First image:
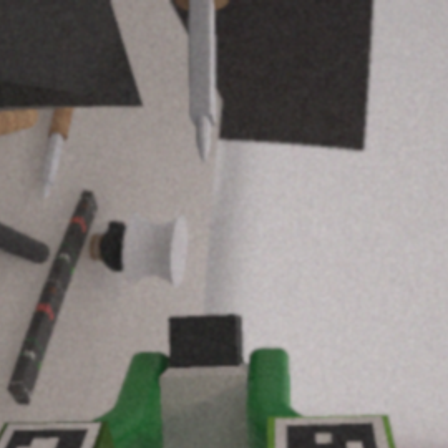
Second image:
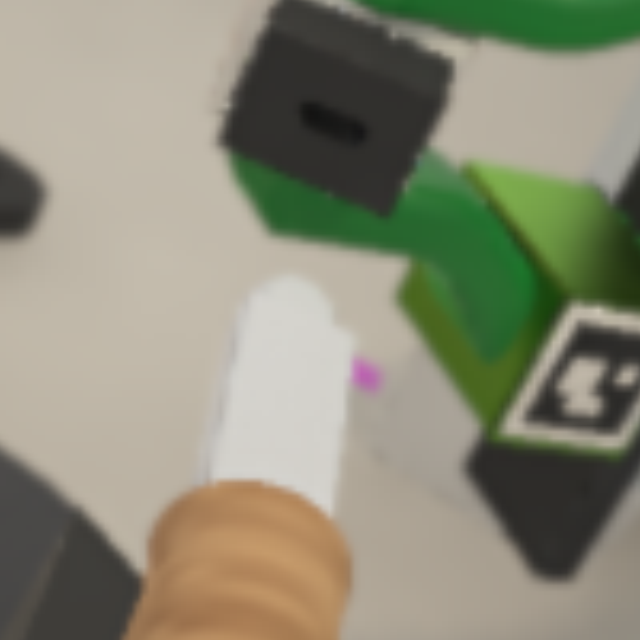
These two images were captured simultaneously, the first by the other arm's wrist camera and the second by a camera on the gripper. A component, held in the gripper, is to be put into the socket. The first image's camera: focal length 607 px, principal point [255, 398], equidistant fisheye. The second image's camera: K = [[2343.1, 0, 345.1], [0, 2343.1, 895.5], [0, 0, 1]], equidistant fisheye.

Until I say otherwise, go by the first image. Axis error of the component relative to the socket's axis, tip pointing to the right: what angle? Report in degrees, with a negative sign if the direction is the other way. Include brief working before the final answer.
Tip at [203, 160]
30 mm back along its center line: [201, 22]
If it were straight, that would be at [201, 23]
The difference has a component of 0.6 px to the right
At about 5.02 px/mm, that's 0.6 / 5.02 = 0.1 mm
Its back end leans asin(0.1 / 30) = 0° that way
So: 0

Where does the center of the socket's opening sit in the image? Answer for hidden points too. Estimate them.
[207, 315]

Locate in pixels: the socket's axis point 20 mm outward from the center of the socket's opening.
[204, 209]

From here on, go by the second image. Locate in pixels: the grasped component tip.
[299, 284]

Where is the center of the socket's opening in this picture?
[331, 124]

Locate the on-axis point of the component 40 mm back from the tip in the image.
[242, 605]

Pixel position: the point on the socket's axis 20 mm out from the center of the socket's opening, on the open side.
[311, 226]

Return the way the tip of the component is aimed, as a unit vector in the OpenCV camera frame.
[0.06, -0.65, 0.76]

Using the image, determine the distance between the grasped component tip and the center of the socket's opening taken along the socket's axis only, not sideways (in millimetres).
29.8 mm

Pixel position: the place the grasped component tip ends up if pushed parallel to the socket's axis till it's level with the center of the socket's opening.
[331, 123]

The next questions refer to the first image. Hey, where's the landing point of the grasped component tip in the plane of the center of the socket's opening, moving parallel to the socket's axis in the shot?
[207, 315]
